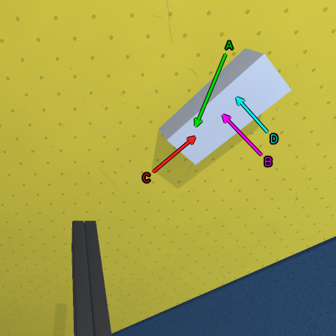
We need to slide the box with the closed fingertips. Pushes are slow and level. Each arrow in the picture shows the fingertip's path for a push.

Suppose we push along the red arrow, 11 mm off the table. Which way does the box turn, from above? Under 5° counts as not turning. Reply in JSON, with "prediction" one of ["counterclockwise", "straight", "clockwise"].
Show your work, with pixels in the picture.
The push goes from [153, 171] to [194, 137].
In the picture, it goes mostly right.
The center of mass is at [218, 111].
The push's line passes through the center of mass.
Pushing right, through the center of mass, slides it with almost no turn.
Answer: {"prediction": "straight"}
